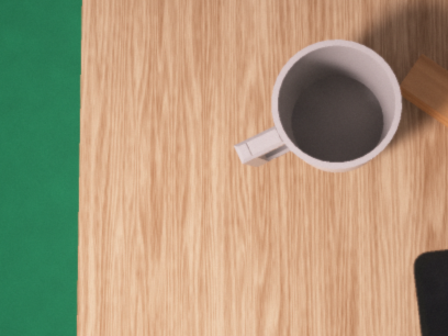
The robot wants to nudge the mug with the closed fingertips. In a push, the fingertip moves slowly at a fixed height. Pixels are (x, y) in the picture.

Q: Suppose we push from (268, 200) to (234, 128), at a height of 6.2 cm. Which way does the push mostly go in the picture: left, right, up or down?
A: up

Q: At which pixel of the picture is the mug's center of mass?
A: (328, 119)

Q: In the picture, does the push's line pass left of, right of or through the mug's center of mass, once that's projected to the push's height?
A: Left of it

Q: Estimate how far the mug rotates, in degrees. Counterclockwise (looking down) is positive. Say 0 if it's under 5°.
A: -29
